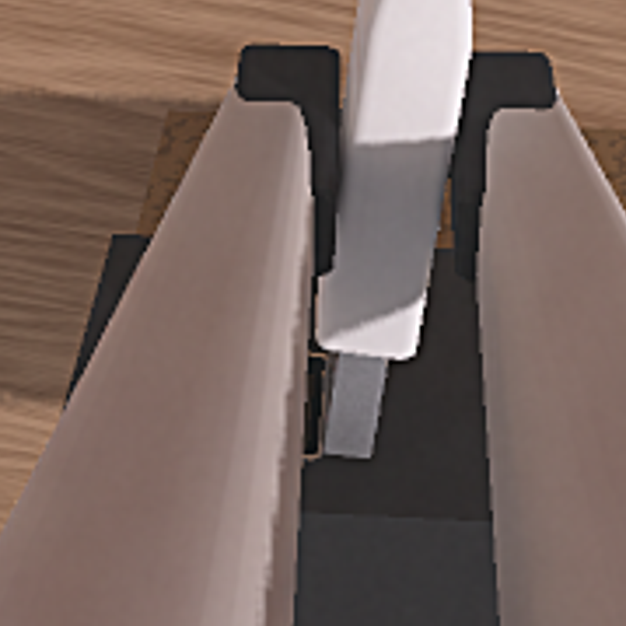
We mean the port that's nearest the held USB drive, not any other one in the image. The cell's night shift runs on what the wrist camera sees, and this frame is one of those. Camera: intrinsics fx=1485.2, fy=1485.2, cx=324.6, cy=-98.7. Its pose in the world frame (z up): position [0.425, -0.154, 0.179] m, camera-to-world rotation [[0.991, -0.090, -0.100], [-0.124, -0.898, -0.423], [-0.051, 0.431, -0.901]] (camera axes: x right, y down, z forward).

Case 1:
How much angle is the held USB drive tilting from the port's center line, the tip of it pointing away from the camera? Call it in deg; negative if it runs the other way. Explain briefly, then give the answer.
Tip at (346, 413)
30 mm back along its center line: (394, 130)
If it were straight, that would be at (353, 145)
The difference has a component of 19.0 px away from the camera
At about 6.76 px/mm, that's 19.0 / 6.76 = 2.8 mm
Its rear end leans asin(2.8 / 30) = 5° that way, so its tip points towards the camera
So: -5
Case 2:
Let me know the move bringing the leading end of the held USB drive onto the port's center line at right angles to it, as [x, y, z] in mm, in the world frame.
[-4.9, 0.7, -1.9]
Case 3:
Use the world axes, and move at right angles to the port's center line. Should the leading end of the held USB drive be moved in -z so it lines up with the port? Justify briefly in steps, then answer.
Move right ≈ -4.9 mm, along [0.99, -0.14, -0.04]
Move away from the camera ≈ 2.1 mm, along [-0.04, 0.01, -1.00]
z: -4.9 × -0.04 + 2.1 × -1.0 = -1.9 mm
So: Yes
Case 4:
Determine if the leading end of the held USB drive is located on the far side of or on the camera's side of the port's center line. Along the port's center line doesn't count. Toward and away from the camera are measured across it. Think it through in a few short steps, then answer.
Tip at (346, 413), port at (294, 403)
Gap along the axis ≈ 0.9 mm
Pushed straight in, it lands at (346, 420)
Its miss has a component of 16.8 px towards the camera
Scale that way ≈ 7.9 px/mm
Offset = 16.8 / 7.9 = 2.1 mm
So: Camera's side
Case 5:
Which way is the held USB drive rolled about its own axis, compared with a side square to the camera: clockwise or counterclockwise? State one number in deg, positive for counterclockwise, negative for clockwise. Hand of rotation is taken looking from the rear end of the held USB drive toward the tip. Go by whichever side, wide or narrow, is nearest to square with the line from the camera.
6
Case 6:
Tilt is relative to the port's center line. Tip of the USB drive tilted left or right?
Left
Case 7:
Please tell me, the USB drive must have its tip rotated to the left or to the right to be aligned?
To the right.
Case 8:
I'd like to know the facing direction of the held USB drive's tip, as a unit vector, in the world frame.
[-0.25, -0.96, 0.10]
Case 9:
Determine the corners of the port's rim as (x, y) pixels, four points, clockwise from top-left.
(272, 354), (325, 356), (318, 455), (261, 453)
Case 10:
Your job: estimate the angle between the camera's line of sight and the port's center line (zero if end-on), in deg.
46
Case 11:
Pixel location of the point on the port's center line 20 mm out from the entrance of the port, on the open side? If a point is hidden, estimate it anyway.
(295, 232)
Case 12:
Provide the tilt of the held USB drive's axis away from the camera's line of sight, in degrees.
51
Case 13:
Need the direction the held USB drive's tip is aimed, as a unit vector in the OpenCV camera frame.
[-0.13, 0.93, 0.34]
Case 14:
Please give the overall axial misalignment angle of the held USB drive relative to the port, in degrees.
9
